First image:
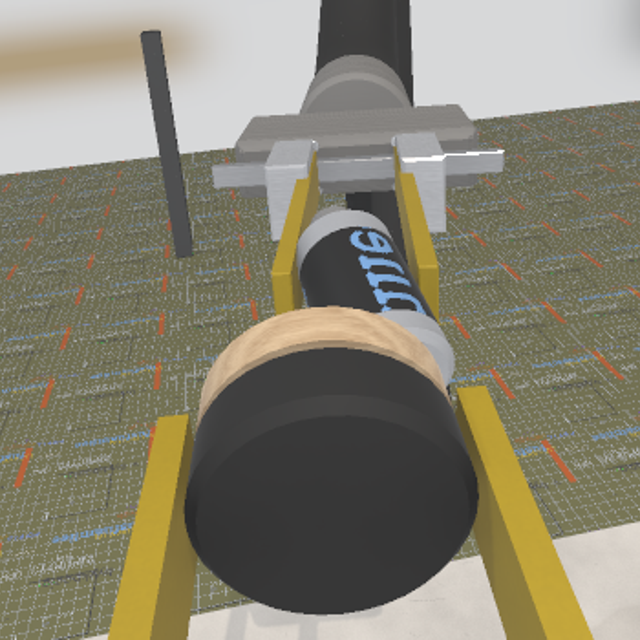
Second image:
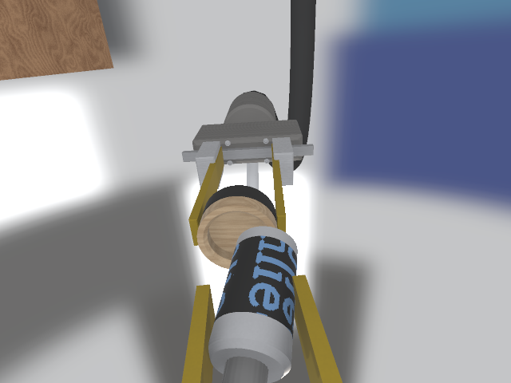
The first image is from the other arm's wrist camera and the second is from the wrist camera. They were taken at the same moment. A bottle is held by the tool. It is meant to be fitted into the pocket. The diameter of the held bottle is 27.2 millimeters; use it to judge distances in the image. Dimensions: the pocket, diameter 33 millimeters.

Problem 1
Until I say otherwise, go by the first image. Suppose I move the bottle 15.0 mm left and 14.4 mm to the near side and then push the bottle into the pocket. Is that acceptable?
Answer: No. Swing the bottle's tail end 7 degrees right and 8 degrees to the far side, pivoting on its leading end. Then make that move, and push it straight in.
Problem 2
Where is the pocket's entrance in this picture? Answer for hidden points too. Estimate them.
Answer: [323, 411]
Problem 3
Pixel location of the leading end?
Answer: [397, 383]
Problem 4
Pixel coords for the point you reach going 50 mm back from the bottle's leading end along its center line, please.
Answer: [343, 253]
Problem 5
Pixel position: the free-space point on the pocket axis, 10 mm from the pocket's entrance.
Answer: [320, 376]
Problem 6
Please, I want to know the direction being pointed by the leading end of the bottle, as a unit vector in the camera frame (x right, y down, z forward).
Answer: [0.21, 0.51, -0.84]
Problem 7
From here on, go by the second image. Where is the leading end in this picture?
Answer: [267, 245]
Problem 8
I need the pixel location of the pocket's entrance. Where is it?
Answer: [237, 240]
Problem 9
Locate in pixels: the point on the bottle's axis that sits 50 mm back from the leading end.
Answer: [248, 359]
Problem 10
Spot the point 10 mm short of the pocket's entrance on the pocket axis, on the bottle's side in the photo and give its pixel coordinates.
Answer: [236, 252]
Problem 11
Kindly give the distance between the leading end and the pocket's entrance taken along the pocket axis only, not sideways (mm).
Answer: 21.8 mm
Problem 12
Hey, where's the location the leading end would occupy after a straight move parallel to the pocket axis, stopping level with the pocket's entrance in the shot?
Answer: [266, 218]
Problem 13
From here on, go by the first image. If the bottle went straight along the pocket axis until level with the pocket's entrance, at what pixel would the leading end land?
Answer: [416, 458]
